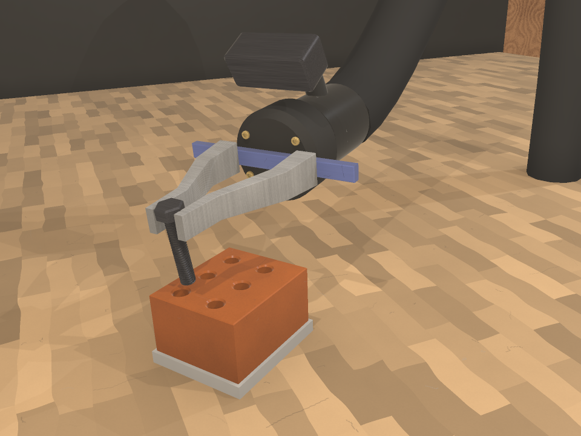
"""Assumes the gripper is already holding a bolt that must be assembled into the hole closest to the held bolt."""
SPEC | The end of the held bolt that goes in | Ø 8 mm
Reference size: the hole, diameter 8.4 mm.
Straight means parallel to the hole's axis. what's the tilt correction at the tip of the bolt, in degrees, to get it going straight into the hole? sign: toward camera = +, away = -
+7°
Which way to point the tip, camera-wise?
Toward the camera.
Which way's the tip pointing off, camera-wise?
Away from the camera.
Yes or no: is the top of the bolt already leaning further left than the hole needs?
yes
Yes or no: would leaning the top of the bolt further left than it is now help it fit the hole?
no
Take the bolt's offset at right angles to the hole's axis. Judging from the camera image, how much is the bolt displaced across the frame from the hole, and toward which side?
4.3 mm toward the right
